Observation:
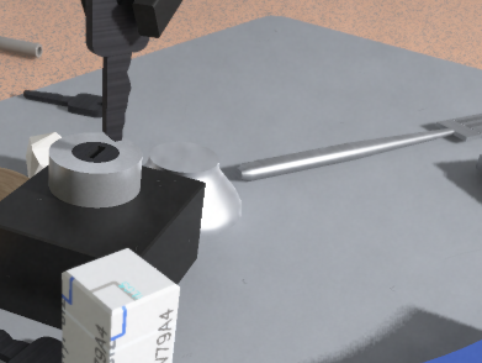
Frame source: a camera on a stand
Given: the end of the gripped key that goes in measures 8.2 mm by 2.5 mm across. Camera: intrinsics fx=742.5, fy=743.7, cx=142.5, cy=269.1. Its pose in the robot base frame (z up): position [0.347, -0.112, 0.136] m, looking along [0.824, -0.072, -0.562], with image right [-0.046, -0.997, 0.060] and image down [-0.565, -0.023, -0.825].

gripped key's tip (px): [116, 139]
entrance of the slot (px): [95, 152]
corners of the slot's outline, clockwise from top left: [84, 156], [97, 145], [106, 147], [93, 158]
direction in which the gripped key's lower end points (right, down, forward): [-0.04, 0.85, 0.53]
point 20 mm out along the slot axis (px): [97, 87]
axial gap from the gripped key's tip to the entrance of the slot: 6 mm
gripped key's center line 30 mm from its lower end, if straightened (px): [120, 34]
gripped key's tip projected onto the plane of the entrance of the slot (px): [115, 159]
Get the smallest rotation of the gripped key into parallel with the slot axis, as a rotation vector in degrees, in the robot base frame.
[1, -2, 0]
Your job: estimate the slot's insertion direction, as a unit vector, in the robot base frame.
[0.00, 0.00, -1.00]
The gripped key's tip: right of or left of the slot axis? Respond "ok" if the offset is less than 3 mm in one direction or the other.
right
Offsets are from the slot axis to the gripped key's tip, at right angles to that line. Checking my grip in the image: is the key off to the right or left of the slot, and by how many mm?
Right, 6 mm
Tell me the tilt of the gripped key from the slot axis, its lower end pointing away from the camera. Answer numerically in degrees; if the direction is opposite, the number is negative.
-2
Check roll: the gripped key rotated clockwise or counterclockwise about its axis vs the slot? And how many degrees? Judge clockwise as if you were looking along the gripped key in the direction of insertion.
clockwise, 32°
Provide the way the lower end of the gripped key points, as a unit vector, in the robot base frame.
[-0.04, -0.02, -1.00]
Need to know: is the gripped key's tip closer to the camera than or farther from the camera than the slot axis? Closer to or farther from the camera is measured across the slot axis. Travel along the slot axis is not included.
closer
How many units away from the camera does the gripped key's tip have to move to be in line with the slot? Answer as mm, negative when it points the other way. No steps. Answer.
4
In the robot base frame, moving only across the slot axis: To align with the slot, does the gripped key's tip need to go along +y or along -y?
+y
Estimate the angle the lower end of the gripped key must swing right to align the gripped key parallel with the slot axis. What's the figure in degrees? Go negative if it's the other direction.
-1
